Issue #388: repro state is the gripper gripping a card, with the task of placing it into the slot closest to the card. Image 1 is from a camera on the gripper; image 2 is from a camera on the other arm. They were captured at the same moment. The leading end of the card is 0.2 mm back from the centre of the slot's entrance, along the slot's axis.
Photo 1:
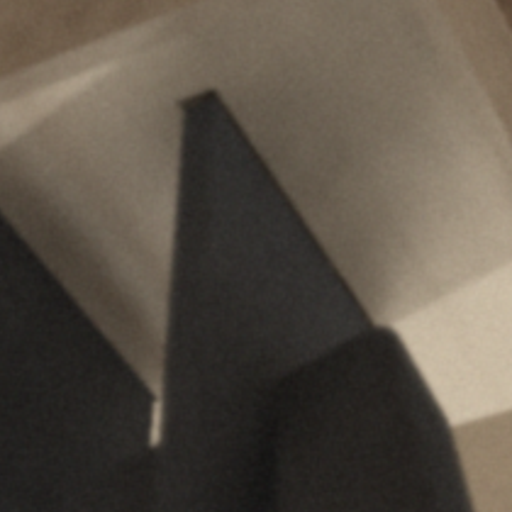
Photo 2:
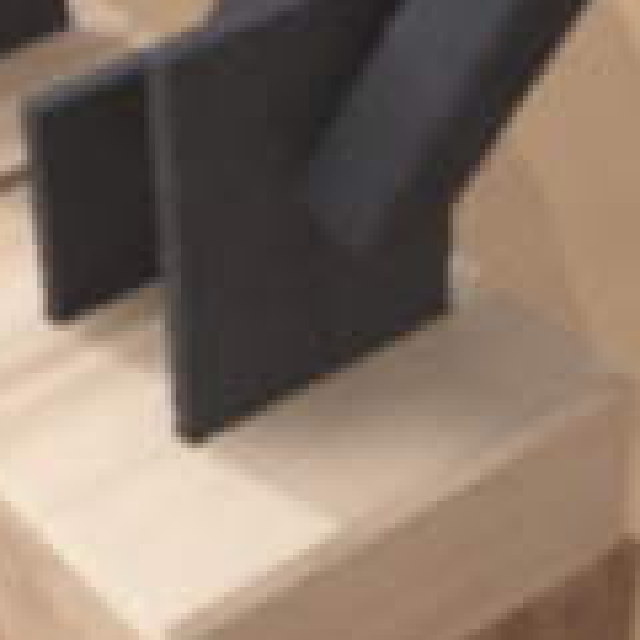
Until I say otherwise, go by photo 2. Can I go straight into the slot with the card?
Yes. It's lined up and straight, so slide it straight in.
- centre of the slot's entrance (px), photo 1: (284, 224)
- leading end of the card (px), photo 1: (286, 227)
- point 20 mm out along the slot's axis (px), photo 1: (283, 491)
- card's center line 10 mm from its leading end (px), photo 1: (286, 350)
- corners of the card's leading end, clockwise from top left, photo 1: (183, 106), (214, 95), (377, 334), (349, 343)
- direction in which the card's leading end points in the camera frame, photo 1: [0.01, -0.64, 0.77]
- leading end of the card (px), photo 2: (315, 367)
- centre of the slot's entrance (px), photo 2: (316, 368)
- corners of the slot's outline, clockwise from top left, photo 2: (169, 429), (433, 292), (456, 310), (191, 449)
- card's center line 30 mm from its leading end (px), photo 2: (308, 14)
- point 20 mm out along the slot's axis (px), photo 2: (312, 143)
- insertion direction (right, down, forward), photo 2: [0.04, 0.75, 0.66]
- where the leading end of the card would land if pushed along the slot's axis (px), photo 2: (315, 369)
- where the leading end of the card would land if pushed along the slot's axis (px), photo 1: (286, 226)
